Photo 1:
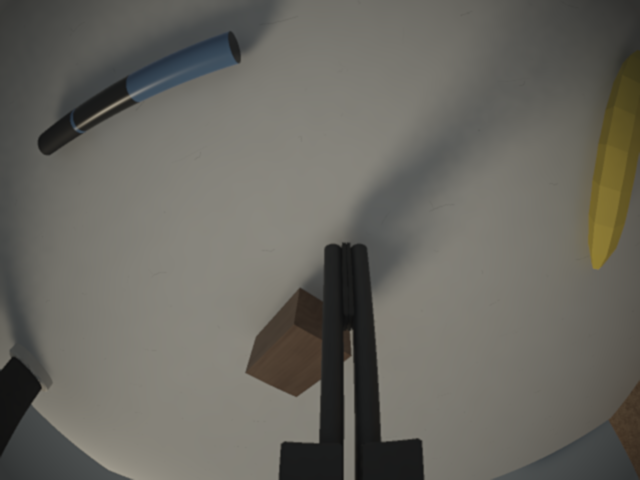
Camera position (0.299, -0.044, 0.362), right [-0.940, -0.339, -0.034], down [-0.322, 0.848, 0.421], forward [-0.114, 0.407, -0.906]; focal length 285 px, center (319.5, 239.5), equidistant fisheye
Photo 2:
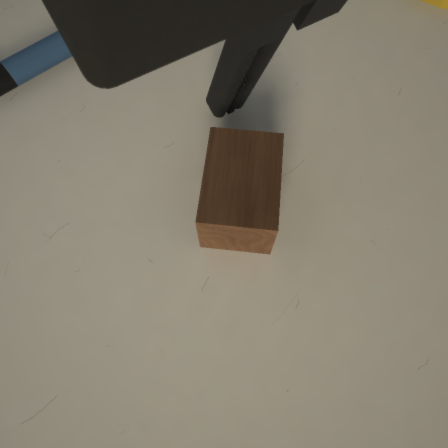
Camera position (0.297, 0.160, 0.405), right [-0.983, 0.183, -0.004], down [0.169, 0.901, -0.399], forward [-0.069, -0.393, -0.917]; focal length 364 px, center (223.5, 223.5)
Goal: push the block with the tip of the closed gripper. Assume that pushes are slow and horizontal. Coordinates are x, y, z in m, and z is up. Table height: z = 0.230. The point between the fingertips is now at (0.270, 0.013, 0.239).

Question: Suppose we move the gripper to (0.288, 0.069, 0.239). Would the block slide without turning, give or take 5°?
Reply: No.

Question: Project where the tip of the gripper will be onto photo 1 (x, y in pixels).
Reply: (277, 322)

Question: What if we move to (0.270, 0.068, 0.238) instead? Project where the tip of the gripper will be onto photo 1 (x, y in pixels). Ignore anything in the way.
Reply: (308, 329)

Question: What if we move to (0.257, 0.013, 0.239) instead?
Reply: (369, 260)

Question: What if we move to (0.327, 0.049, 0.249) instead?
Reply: (214, 284)

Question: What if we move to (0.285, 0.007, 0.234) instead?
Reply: (319, 226)

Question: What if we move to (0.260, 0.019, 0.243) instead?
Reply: (358, 271)
